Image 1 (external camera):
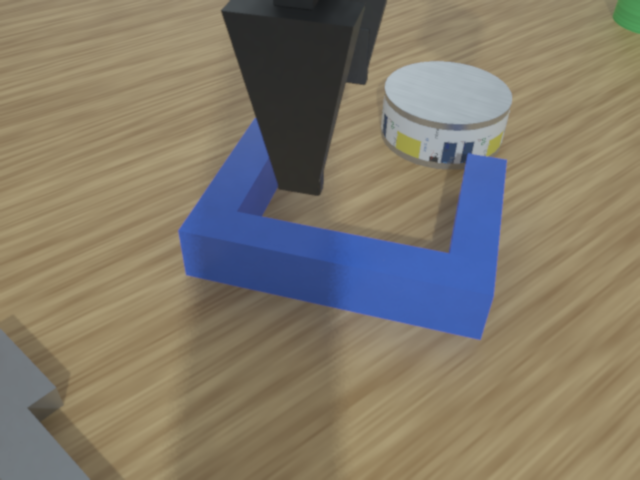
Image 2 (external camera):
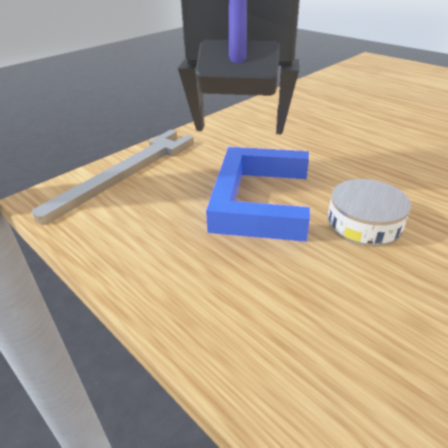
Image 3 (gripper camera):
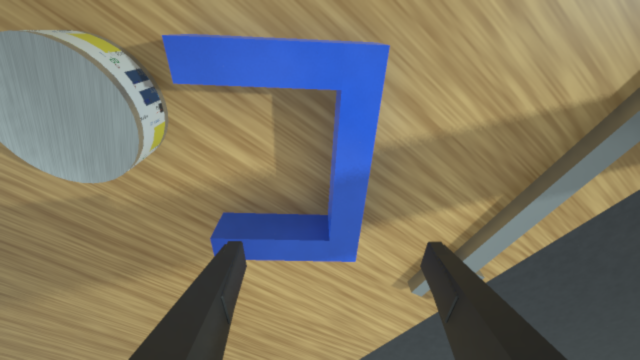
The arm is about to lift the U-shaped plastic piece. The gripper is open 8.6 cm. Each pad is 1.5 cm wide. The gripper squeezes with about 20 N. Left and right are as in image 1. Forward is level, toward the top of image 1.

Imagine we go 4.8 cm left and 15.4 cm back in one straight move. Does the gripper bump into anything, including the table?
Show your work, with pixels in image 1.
Path of the gripper's tip: (328, 127) to (153, 432)
Height above the table: 9.0 cm to 9.0 cm
Nothing is in the way.
Answer: No
